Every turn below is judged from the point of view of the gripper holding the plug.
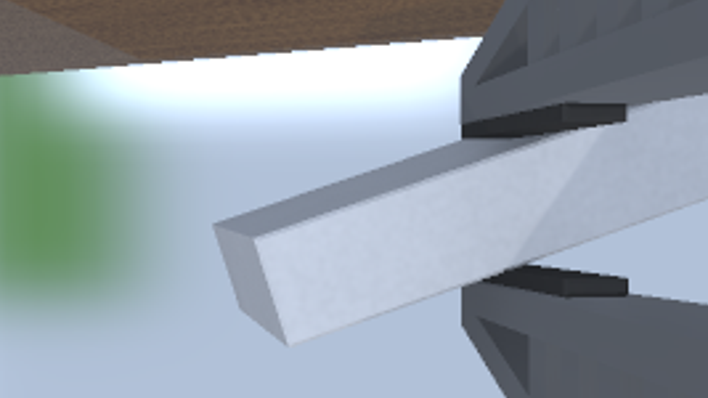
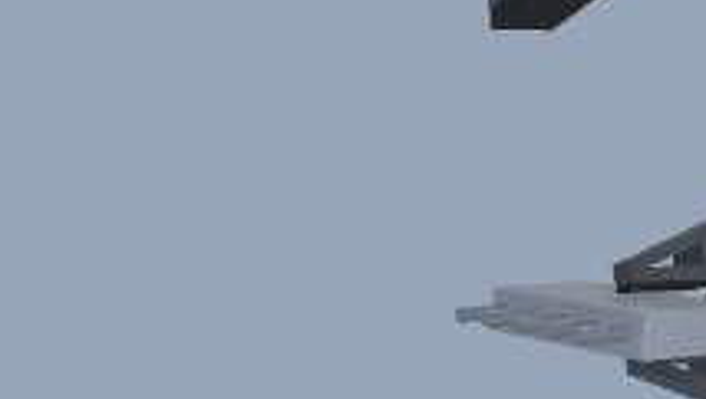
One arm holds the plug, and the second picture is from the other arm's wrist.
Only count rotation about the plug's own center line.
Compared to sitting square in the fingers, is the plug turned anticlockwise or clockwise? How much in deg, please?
18 degrees anticlockwise
